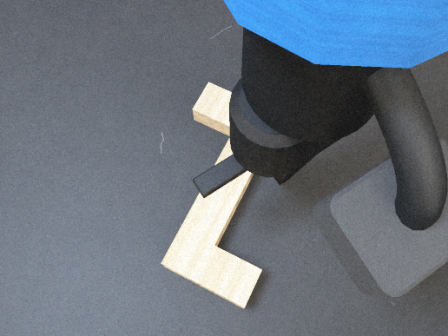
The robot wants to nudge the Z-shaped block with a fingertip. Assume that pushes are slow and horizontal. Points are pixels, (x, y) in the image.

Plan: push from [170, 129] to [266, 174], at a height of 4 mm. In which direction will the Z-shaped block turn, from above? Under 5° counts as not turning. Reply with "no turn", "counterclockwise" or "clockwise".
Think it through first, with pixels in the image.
In the image, it goes mostly right.
The center of mass is at [225, 187].
The push's line passes above the center of mass.
Pushing right, above the center of mass, turns it clockwise.
Answer: clockwise
